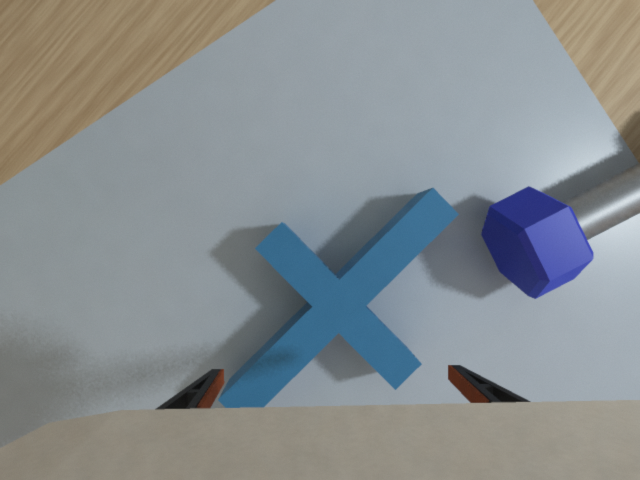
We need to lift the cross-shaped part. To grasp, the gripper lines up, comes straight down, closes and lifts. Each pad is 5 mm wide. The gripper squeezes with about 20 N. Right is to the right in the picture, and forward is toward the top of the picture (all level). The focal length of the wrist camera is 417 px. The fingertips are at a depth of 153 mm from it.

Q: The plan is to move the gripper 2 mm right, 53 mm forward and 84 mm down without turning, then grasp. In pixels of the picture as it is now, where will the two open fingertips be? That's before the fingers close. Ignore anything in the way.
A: [258, 231] and [402, 230]

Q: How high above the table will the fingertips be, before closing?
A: 12 mm

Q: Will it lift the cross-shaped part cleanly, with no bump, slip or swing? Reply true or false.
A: false

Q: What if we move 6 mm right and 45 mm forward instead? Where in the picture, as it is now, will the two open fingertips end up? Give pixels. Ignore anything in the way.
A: [239, 252] and [463, 250]

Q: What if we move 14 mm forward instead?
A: [224, 336] and [447, 333]
